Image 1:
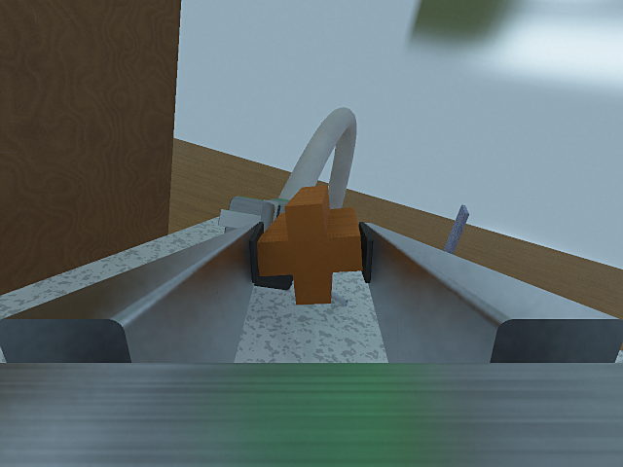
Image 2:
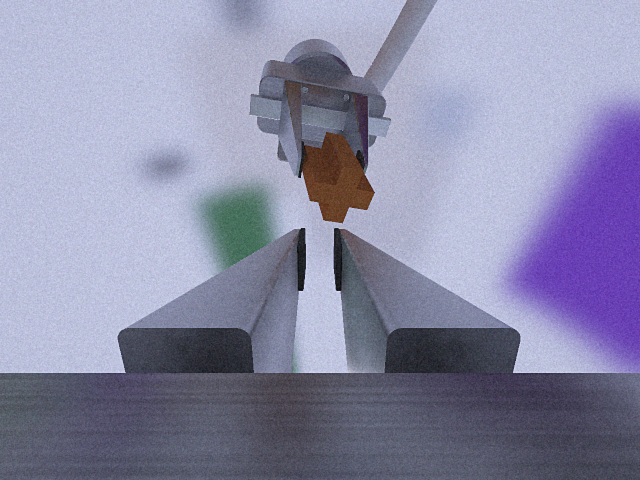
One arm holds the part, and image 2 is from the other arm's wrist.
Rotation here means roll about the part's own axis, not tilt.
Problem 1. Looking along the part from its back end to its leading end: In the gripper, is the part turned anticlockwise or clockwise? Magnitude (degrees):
5° anticlockwise
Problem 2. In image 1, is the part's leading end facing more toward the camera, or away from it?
Away
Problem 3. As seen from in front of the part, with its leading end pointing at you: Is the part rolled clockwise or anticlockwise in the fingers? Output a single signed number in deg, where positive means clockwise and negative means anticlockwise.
5
